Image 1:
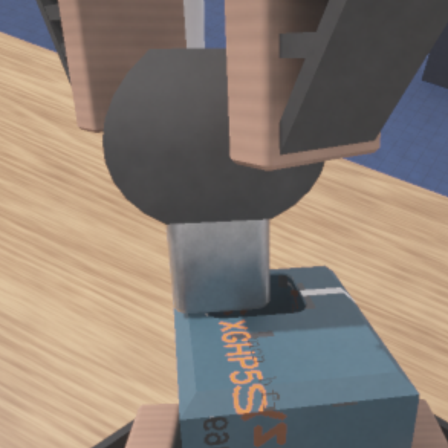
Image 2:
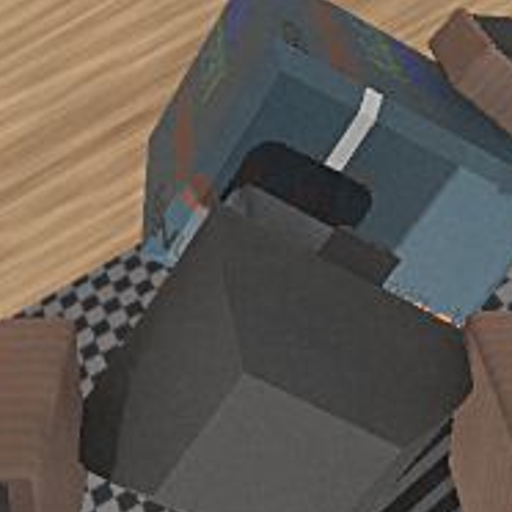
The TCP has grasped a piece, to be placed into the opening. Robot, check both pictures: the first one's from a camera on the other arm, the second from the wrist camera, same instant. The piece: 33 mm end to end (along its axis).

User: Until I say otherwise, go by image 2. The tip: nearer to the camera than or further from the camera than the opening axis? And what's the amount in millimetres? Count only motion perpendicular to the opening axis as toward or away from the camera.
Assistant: 4 mm further

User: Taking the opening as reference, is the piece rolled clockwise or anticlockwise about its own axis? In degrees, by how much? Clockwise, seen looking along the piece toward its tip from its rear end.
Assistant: 1° clockwise

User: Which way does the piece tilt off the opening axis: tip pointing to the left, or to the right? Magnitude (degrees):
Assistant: 2° right

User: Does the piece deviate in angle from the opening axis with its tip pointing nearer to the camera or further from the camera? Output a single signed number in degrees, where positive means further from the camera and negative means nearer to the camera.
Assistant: 1

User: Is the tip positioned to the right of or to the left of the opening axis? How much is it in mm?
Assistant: 3 mm left

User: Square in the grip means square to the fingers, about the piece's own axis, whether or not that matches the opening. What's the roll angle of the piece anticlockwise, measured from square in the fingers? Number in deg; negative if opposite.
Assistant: -31

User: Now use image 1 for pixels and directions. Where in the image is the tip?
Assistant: (220, 293)

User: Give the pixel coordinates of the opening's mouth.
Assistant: (252, 293)

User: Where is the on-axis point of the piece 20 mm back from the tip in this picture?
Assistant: (213, 157)

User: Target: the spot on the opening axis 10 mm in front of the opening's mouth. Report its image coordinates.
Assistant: (251, 231)

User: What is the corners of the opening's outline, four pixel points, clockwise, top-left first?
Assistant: (201, 278), (288, 272), (309, 311), (208, 319)

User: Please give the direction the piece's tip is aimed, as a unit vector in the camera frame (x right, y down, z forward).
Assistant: [0.01, 0.90, 0.45]

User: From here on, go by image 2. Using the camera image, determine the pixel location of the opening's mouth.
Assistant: (286, 219)

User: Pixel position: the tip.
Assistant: (262, 256)

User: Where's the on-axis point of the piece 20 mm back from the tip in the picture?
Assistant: (270, 369)

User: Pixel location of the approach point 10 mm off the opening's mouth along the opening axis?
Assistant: (295, 269)

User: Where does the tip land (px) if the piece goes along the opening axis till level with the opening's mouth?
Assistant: (262, 254)

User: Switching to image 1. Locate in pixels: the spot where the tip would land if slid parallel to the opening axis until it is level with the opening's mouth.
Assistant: (220, 295)
